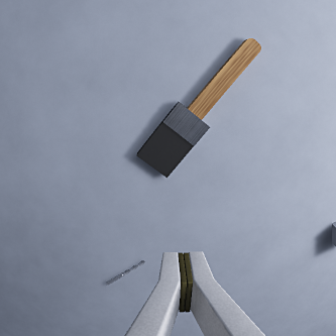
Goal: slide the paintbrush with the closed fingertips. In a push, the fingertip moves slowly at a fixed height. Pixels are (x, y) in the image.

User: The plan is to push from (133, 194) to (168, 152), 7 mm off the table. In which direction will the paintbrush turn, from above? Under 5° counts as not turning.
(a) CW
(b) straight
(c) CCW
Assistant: b
